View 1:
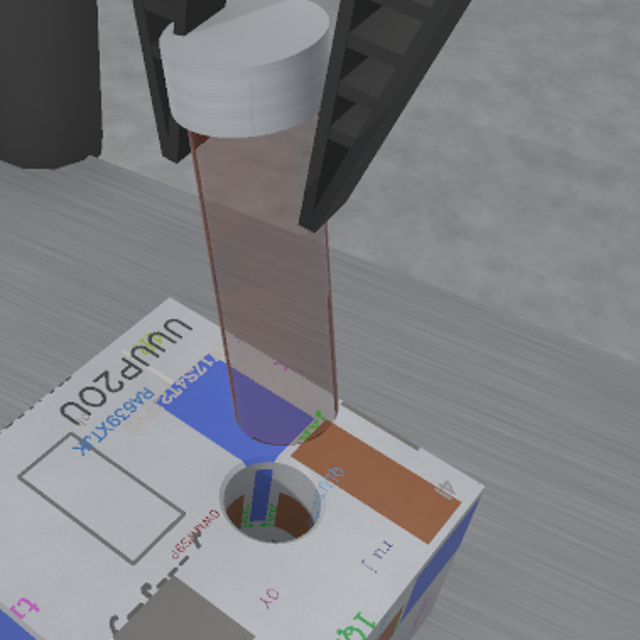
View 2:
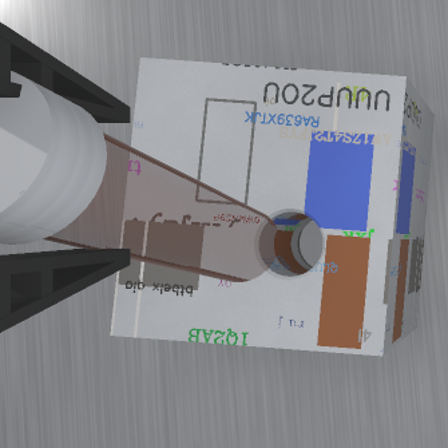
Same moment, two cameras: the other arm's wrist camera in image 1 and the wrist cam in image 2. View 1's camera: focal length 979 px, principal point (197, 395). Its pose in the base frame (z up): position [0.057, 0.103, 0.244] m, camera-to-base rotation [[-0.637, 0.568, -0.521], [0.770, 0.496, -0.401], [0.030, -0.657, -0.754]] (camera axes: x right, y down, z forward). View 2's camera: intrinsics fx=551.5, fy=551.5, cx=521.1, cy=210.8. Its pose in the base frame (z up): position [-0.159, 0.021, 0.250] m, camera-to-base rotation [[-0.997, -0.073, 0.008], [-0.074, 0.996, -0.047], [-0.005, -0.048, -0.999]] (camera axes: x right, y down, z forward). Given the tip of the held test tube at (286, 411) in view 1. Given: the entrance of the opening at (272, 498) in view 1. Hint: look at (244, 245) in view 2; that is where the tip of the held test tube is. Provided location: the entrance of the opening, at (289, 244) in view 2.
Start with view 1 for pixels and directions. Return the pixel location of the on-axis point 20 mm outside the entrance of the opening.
(279, 450)
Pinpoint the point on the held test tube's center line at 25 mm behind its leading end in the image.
(277, 326)
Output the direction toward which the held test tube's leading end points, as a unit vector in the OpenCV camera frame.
[0.14, 0.72, 0.68]
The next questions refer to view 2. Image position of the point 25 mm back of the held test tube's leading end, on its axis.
(198, 229)
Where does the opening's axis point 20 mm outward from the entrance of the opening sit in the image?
(265, 244)
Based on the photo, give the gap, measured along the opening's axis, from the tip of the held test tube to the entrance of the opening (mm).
35
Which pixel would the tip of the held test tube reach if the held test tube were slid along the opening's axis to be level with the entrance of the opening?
(289, 244)
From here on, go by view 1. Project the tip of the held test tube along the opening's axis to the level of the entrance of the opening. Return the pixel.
(273, 498)
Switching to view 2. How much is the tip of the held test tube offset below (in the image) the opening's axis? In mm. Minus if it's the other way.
0
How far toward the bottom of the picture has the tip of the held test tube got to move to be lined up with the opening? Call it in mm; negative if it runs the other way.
0
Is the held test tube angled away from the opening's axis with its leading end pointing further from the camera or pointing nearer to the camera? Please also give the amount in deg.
1 degree nearer
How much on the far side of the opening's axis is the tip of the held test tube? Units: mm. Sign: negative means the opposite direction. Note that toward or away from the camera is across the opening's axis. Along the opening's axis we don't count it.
0
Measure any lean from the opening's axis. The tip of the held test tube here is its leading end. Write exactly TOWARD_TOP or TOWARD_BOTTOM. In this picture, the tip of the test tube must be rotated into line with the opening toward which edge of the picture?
TOWARD_TOP
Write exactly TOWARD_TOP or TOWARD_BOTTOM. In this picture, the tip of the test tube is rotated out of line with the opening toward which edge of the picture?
TOWARD_BOTTOM
